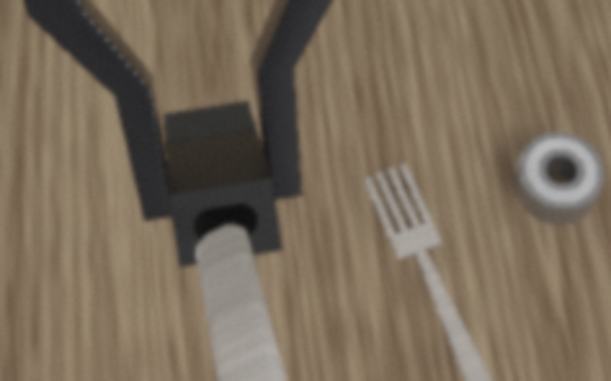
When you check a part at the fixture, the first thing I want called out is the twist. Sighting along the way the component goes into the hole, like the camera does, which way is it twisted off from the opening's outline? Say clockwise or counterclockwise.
counterclockwise
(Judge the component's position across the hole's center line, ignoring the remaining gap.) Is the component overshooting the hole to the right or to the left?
left
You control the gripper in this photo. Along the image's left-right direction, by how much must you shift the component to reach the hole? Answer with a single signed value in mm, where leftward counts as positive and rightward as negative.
-2 mm
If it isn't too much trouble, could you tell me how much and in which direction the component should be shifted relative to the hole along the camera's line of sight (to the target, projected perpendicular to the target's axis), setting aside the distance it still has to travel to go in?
4 mm away from the camera
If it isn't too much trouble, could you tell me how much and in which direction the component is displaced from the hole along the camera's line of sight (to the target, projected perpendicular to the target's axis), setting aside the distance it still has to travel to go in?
4 mm toward the camera
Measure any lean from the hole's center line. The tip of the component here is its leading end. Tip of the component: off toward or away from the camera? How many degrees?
Toward, 4°
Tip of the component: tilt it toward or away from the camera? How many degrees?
Away, 4°
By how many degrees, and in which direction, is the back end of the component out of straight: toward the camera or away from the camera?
4°, away from the camera
